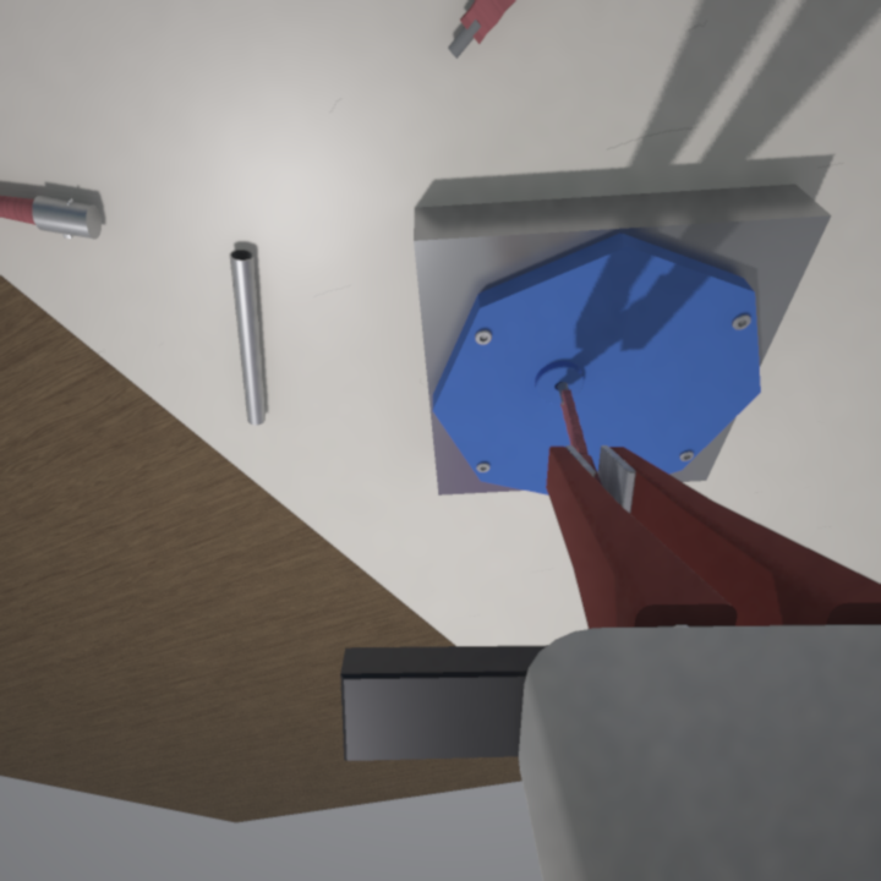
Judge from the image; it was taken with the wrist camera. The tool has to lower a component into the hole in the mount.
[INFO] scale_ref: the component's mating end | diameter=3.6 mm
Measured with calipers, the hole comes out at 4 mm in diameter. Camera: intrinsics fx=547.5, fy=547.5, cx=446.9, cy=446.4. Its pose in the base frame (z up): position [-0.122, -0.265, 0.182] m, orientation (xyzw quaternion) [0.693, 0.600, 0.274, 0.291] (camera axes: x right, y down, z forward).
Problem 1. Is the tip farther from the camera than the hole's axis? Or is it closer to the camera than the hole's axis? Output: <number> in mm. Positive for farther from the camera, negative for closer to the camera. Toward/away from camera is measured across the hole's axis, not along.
-1.3
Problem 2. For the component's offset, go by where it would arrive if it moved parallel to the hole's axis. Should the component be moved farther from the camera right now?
Yes
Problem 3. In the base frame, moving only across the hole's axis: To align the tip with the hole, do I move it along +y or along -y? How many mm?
0.6 mm -y
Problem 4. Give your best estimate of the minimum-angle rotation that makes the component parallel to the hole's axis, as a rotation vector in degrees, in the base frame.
[0, 0, 0]
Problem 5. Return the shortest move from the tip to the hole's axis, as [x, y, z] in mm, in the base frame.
[1.5, -0.6, 0.0]
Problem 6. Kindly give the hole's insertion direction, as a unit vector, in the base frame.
[0.00, 0.00, -1.00]
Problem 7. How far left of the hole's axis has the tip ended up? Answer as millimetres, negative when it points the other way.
-0.9
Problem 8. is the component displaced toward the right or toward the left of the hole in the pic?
toward the right
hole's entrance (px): [560, 386]
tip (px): [562, 385]
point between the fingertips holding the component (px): [583, 466]
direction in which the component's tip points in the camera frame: [-0.03, -0.73, 0.68]
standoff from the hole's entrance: 1.4 mm
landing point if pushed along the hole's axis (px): [561, 383]
